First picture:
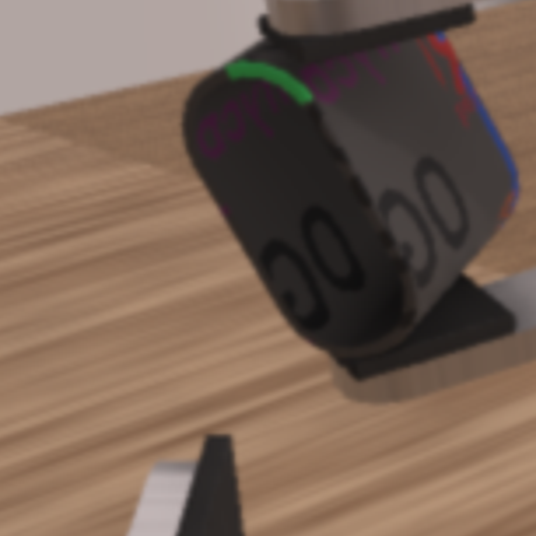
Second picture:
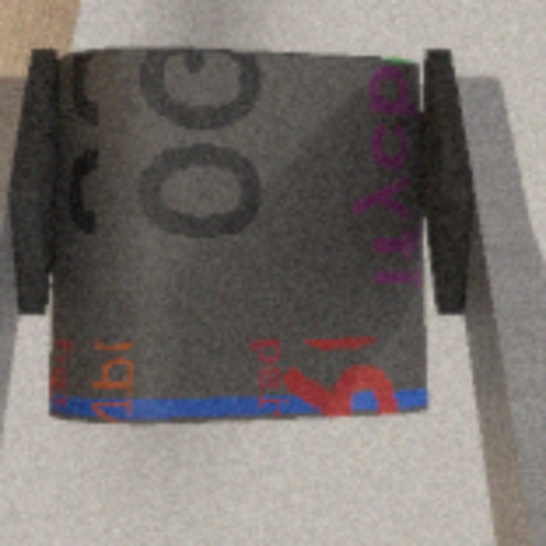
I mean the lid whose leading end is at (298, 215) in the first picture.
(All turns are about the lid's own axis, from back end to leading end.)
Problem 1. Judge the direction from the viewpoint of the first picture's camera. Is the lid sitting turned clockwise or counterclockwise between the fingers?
counterclockwise
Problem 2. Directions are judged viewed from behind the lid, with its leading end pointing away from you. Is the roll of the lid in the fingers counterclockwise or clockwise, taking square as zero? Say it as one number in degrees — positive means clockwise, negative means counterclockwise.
23
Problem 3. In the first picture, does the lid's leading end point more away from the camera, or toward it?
toward
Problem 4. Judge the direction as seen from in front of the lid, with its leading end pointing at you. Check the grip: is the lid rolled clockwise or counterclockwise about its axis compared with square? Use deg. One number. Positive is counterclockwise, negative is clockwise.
23
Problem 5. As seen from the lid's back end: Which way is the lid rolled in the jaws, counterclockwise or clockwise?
clockwise
